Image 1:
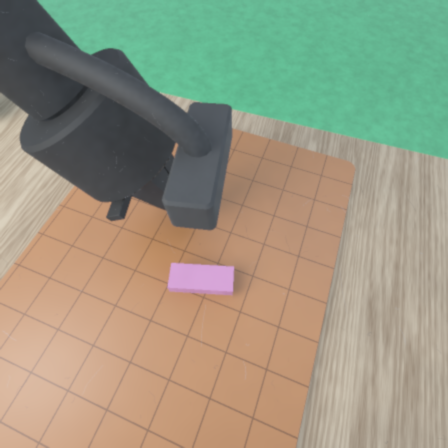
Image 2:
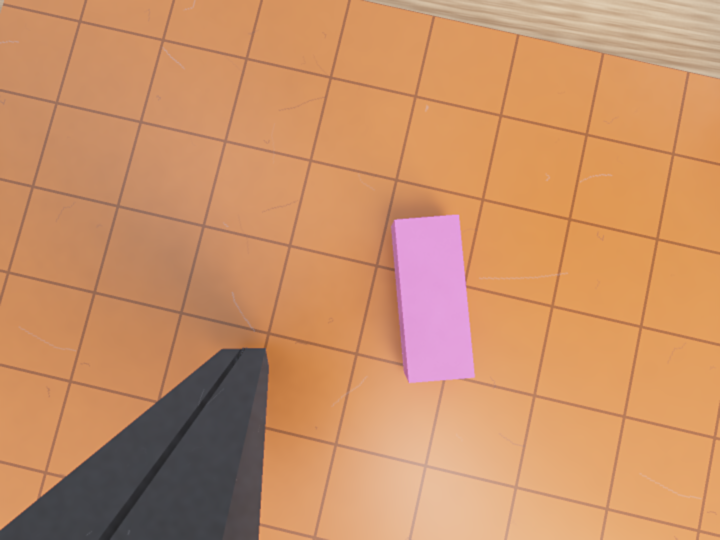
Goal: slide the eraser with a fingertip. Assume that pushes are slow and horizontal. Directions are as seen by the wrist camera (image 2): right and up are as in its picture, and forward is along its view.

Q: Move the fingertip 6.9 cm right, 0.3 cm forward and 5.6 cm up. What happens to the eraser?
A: It slides, and turns clockwise by about 35° (seen from above).
